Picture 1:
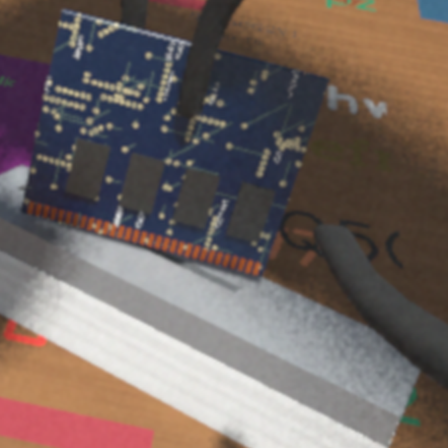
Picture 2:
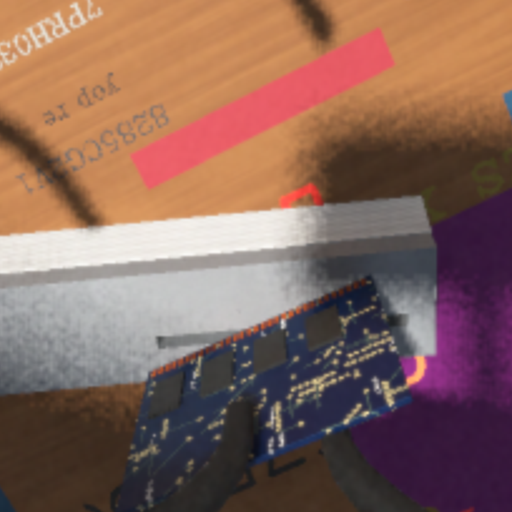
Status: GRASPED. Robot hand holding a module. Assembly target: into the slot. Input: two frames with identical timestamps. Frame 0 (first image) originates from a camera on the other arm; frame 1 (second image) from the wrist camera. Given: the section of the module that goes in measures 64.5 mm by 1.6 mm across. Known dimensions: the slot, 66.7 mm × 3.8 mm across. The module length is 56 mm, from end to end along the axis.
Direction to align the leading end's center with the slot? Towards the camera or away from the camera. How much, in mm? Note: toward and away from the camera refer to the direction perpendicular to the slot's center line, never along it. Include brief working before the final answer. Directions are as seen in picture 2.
Picture 2: leading end at x=258, y=326, slot at x=282, y=331
Picture 1: leading end at x=140, y=243, slot at x=124, y=235
Let g be the gap along the axis, d the offset away from picture 2's camera, and s the offset to the right in picture 2
s ≈ -6.3 mm
In picture 2 it looks -1.5 mm out along the axis: 0.52 g + 0.85 d + 0.03 s = -1.5
In picture 1 it looks -0.7 mm out along the axis: 0.89 g + 0.41 d + 0.18 s = -0.7
Solving: g = 1.7 mm, d = -2.6 mm
So: Away, 2.6 mm
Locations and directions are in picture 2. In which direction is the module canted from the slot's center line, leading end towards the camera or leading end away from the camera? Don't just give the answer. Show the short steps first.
If it were straight, the module would be seen about 31° from end-on
It's seen about 28° from end-on
Its back end leans 31 - 28 = 3° towards the camera, so its leading end points away from the camera
So: Away
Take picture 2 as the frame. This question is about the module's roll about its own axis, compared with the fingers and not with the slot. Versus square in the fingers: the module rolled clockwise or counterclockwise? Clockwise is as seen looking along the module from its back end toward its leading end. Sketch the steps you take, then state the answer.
Across its leading end, its midline runs from x=154, y=372 to x=368, y=278
Square in the fingers, that would run from x=137, y=327 to x=376, y=326
So it's rolled about 26° counterclockwise
So: Counterclockwise
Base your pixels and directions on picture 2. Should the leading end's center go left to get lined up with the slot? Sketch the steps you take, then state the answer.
Leading end at x=258, y=326, slot at x=282, y=331
Gap along the axis ≈ 1.7 mm
Pushed straight in, it lands at x=258, y=323
Its miss has a component of 23.9 px left
Scale that way ≈ 3.8 px/mm
Offset = 23.9 / 3.8 = 6.3 mm
So: No
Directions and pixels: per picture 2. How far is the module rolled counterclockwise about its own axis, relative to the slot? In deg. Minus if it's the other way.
+20
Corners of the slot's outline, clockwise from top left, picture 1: x=16, y=188, x=24, y=184, x=240, y=287, x=235, y=292
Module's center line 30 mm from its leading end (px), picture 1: x=168, y=141
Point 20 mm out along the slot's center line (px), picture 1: x=143, y=168
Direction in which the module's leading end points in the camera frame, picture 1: [-0.22, 0.88, 0.41]
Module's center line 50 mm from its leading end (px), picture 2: x=258, y=442
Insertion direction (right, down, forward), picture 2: [-0.04, -0.53, 0.85]
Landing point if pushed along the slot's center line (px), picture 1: x=139, y=249
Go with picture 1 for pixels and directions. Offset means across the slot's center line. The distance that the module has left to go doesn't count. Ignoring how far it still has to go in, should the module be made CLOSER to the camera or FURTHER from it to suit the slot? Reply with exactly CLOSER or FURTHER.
FURTHER
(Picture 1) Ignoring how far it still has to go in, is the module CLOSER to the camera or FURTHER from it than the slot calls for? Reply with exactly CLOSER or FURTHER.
CLOSER
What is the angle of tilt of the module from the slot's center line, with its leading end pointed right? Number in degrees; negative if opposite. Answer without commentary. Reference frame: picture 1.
+1
